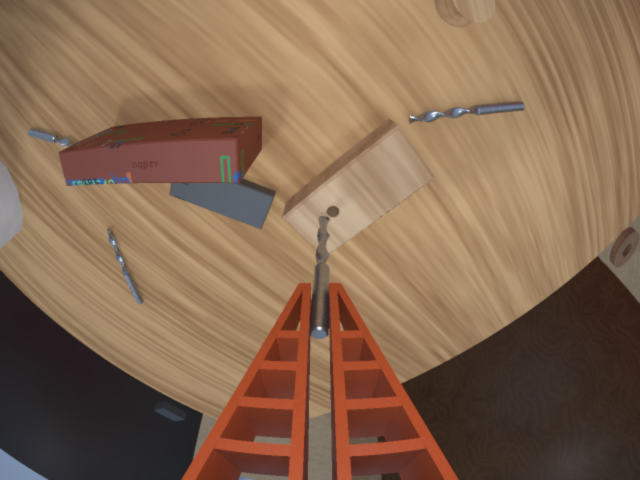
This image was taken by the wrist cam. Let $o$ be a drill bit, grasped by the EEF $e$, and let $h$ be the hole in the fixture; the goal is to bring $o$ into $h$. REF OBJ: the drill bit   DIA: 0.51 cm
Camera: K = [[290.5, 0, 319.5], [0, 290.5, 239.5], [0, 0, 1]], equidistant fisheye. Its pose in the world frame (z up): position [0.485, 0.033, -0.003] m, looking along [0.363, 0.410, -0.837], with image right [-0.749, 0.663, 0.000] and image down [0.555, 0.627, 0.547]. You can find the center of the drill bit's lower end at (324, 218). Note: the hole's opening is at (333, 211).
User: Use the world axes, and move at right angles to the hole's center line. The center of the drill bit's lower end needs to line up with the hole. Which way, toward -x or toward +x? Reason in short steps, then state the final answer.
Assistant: Move to the right ≈ 3.8 mm, along [-0.79, 0.61, 0.00]
Move further from the camera ≈ -1.7 mm, along [0.61, 0.79, 0.00]
x: 3.8 × -0.79 + -1.7 × 0.61 = -4.0 mm
So: -x
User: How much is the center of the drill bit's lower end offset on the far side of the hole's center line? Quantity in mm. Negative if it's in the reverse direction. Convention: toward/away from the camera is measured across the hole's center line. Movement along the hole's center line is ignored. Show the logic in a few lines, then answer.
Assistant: Leading end at (324, 218), hole at (333, 211)
Gap along the axis ≈ 2.3 mm
Pushed straight in, it lands at (324, 215)
Its miss has a component of 3.5 px further from the camera
Scale that way ≈ 2.02 px/mm
Offset = 3.5 / 2.02 = 1.7 mm
So: 1.7
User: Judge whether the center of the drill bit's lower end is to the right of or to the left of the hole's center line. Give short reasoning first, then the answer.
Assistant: Leading end at (324, 218), hole at (333, 211)
Gap along the axis ≈ 2.3 mm
Pushed straight in, it lands at (324, 215)
Its miss has a component of 8.7 px to the left
Scale that way ≈ 2.29 px/mm
Offset = 8.7 / 2.29 = 3.8 mm
So: left
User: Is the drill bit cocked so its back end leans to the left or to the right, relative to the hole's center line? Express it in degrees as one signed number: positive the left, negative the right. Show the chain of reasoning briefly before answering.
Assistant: Leading end at (324, 218)
50 mm back along its center line: (320, 302)
If it were straight, that would be at (326, 302)
The difference has a component of 6.4 px to the left
At about 3.43 px/mm, that's 6.4 / 3.43 = 1.9 mm
Its back end leans asin(1.9 / 50) = 2° that way, so its leading end points to the right
So: 2
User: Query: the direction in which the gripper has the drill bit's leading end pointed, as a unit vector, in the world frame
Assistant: [-0.03, 0.02, -1.00]
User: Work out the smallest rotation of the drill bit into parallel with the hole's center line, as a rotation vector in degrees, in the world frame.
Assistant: [-1, -2, 0]
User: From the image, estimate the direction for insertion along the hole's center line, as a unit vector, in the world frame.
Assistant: [0.00, 0.00, -1.00]
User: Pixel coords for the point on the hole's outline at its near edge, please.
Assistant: (332, 206)
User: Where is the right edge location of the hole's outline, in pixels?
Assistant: (339, 211)
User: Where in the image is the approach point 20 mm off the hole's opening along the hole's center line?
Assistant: (335, 236)
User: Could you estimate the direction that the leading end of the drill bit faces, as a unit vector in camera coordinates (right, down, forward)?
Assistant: [0.04, -0.55, 0.84]
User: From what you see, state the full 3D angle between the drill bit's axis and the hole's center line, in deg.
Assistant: 2°
